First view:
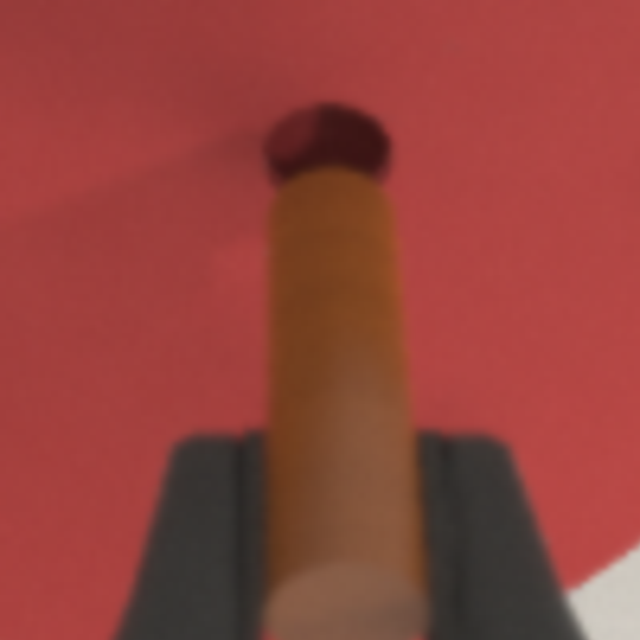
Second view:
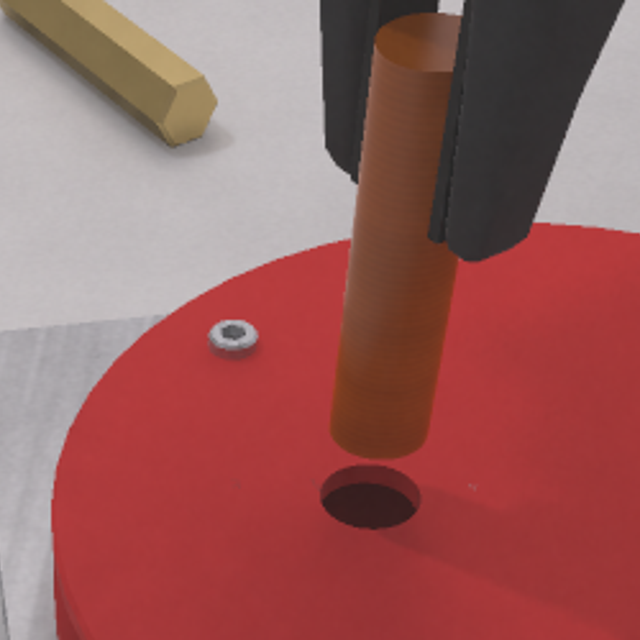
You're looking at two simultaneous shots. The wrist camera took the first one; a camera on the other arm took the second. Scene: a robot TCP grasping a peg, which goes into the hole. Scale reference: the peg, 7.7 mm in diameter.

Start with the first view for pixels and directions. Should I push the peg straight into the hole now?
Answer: Yes. It's lined up and straight, so push it straight in.
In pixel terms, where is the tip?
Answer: (331, 222)
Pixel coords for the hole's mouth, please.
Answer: (327, 157)
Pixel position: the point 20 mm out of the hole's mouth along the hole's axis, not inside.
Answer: (338, 378)
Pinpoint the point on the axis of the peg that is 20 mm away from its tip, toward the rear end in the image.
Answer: (341, 466)
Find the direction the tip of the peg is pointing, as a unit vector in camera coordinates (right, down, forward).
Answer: [0.00, -0.73, 0.69]
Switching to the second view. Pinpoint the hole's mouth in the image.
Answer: (370, 496)
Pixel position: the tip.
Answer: (378, 428)
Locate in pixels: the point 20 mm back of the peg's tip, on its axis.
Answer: (413, 188)
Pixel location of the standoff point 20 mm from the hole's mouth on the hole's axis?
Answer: (402, 274)
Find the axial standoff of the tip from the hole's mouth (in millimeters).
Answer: 6.7
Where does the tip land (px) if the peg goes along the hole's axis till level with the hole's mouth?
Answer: (368, 496)
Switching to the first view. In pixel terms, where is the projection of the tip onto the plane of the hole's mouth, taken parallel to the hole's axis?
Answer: (327, 155)
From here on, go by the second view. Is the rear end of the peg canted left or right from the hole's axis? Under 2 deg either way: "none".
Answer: none
